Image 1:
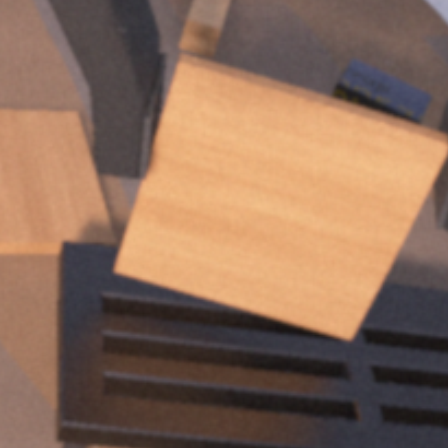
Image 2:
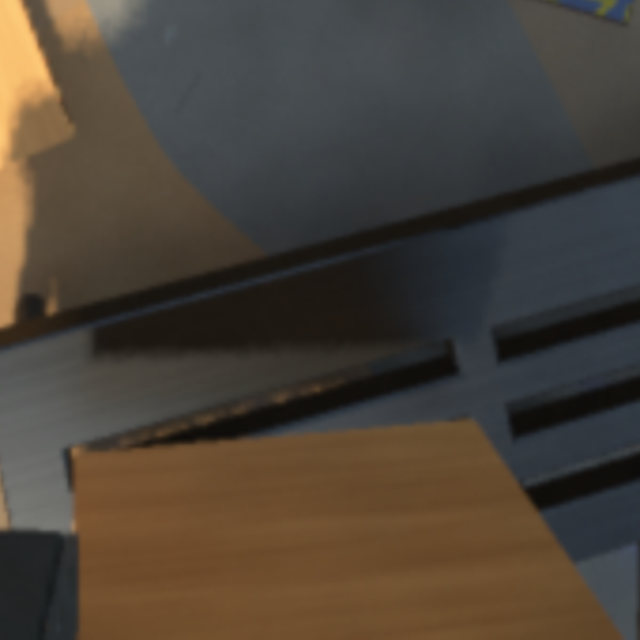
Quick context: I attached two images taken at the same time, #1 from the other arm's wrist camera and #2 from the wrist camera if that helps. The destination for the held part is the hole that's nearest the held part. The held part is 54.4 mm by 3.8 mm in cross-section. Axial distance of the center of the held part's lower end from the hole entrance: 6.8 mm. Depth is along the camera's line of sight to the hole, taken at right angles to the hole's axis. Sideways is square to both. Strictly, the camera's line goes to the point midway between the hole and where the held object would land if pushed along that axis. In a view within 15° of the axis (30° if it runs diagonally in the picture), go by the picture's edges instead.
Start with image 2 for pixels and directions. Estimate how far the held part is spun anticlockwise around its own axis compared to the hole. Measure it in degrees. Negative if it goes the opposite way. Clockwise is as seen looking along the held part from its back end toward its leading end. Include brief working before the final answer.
Across its leading end, its midline runs from (72, 468) to (473, 432)
Matched to the hole, that would run from (76, 512) to (469, 391)
So it's rolled about 12° clockwise
Answer: -12
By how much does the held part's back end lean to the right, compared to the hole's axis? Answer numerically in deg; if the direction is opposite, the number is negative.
1
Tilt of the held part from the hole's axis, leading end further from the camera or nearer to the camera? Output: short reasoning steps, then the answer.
If it were straight, the held part would be seen about 32° from end-on
It's seen about 30° from end-on
Its back end leans 32 - 30 = 2° nearer to the camera, so its leading end points further from the camera
Answer: Further
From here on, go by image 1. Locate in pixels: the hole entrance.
(225, 317)
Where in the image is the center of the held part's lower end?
(235, 300)
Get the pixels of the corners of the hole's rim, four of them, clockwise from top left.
(103, 293), (338, 322), (342, 339), (103, 311)
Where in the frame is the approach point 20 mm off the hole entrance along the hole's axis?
(251, 253)
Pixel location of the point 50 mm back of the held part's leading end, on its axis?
(311, 115)
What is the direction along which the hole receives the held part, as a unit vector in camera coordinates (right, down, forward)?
[-0.11, 0.71, 0.70]
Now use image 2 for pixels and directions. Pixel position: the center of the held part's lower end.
(279, 449)
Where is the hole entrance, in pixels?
(268, 413)
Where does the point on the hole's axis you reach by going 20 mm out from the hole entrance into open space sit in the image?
(296, 504)
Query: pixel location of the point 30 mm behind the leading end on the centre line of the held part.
(332, 603)
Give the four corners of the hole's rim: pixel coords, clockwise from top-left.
(65, 451), (454, 340), (461, 376), (73, 489)
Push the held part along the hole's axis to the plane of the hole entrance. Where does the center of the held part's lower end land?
(270, 421)
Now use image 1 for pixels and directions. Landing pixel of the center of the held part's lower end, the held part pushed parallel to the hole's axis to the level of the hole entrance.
(226, 321)
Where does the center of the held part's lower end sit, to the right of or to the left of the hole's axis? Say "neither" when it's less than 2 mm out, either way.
neither
